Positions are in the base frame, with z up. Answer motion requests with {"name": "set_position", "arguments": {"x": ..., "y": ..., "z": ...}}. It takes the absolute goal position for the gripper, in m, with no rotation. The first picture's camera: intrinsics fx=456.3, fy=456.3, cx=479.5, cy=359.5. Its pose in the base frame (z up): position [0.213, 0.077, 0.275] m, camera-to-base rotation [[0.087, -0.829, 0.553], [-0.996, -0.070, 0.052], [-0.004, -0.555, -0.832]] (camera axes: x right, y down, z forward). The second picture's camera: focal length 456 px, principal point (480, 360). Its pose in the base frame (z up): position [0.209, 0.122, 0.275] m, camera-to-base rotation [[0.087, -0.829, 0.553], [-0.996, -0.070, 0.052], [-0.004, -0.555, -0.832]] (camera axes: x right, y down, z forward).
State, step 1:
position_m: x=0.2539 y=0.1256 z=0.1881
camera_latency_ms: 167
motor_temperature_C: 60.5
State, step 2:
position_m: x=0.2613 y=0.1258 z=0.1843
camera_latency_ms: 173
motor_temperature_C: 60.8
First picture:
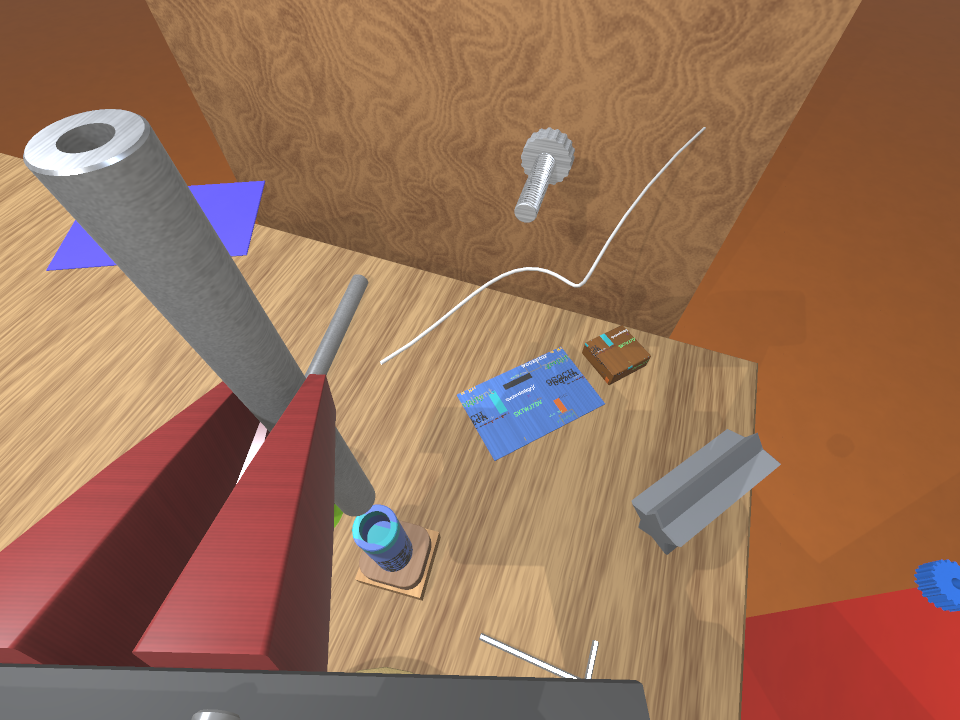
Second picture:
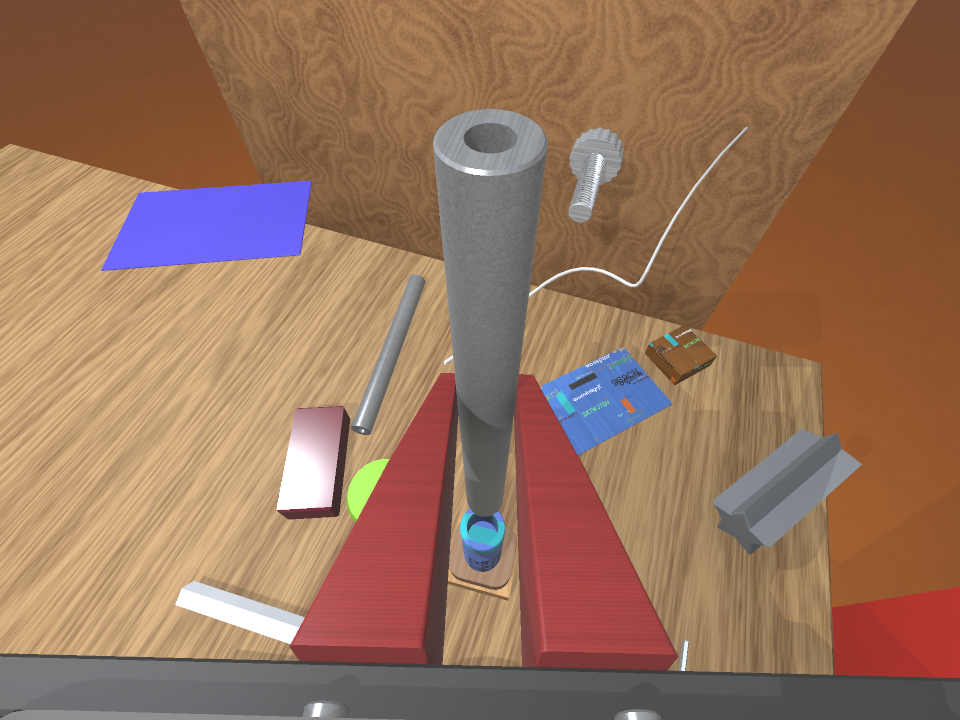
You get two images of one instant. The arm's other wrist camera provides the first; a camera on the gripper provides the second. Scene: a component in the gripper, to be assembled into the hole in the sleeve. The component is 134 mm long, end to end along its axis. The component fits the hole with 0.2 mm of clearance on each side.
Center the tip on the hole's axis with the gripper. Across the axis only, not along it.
{"name": "set_position", "arguments": {"x": 0.2602, "y": 0.1265, "z": 0.1843}}
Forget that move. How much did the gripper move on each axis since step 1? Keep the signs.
x=0.0074 y=0.0002 z=-0.0038
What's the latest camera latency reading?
173 ms
